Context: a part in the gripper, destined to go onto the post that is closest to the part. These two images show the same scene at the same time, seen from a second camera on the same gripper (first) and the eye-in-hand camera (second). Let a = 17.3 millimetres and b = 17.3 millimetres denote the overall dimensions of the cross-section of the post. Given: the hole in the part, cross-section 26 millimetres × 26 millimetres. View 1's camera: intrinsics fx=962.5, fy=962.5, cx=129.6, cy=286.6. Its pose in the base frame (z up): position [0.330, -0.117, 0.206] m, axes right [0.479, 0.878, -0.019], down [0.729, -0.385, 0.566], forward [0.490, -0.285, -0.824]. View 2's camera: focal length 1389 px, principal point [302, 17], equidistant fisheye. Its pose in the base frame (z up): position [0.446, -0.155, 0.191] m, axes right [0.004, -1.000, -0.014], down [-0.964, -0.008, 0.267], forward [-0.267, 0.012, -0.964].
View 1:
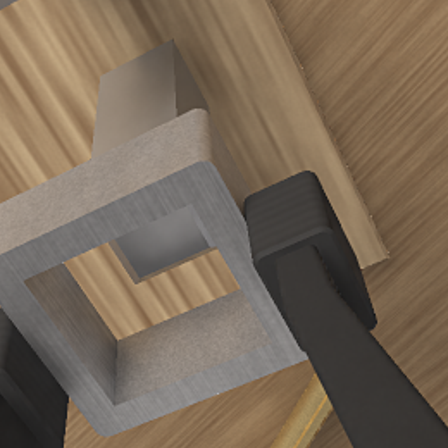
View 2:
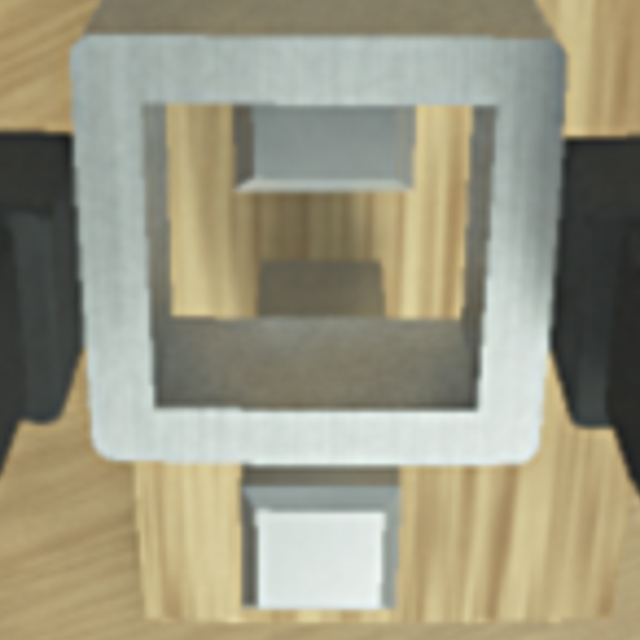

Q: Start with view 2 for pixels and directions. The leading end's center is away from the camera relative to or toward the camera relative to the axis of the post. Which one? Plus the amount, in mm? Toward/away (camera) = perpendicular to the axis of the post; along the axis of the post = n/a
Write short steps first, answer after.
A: View 2: leading end at [318, 185], post at [324, 112]
View 1: leading end at [150, 250], post at [156, 233]
Let g be the gap along the axis, d the offset away from view 2's camera, and s the offset to the right in view 2
s ≈ -0.6 mm
In view 2 it looks 6.3 mm out along the axis: 0.33 g + 0.94 d + 0.01 s = 6.3
In view 1 it looks 2.7 mm out along the axis: 0.52 g - 0.76 d + 0.4 s = 2.7
Solving: g = 10.2 mm, d = 3.1 mm
So: 3.1 mm away

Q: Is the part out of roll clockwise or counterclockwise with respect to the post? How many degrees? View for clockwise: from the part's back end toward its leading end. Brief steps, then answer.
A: Across its leading end, its midline runs from [110, 182] to [525, 185]
Matched to the post, that would run from [110, 182] to [525, 185]
So it's rolled about 0°
So: 0 degrees

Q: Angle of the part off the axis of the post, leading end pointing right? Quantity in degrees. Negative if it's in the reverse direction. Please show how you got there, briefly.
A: Leading end at [318, 185]
10 mm back along its center line: [317, 232]
If it were straight, that would be at [317, 232]
The difference has a component of 0.1 px right
At about 12.51 px/mm, that's 0.1 / 12.51 = 0.0 mm
Its back end leans asin(0.0 / 10) = 0° that way
So: 0
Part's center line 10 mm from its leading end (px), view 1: [150, 287]
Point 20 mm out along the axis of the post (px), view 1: [156, 303]
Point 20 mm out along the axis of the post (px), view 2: [325, 196]
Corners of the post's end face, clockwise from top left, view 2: [252, 43], [398, 44], [394, 179], [253, 178]
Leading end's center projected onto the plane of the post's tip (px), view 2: [318, 144]
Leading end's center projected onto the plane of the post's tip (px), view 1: [150, 217]
